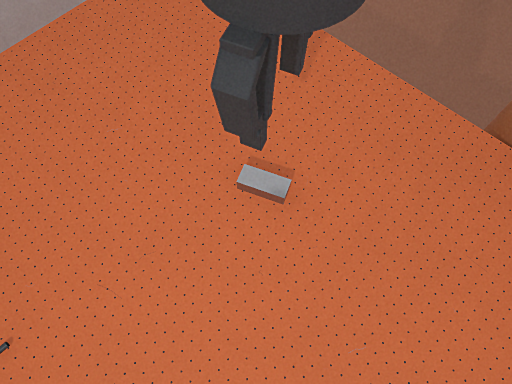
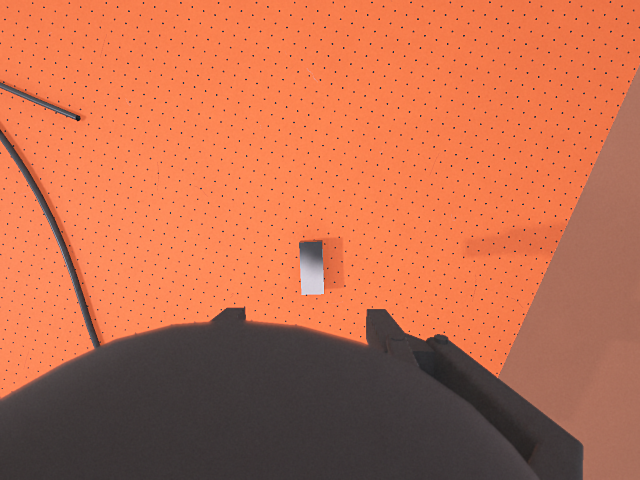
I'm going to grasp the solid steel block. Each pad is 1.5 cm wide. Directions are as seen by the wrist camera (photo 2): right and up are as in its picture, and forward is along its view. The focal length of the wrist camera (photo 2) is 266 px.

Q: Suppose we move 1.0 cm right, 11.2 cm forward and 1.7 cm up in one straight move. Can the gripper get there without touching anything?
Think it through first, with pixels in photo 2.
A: Path of the gripper's tip: [305, 323] to [323, 265]
Height above the table: 12.8 cm to 1.5 cm
Nothing is in the way.
Answer: Yes.

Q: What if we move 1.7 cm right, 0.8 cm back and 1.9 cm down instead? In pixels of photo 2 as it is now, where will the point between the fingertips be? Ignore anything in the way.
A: [341, 371]

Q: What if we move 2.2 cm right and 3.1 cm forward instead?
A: [344, 307]

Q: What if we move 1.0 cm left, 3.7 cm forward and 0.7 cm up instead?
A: [293, 293]

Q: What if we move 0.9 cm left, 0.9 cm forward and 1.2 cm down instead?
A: [289, 342]
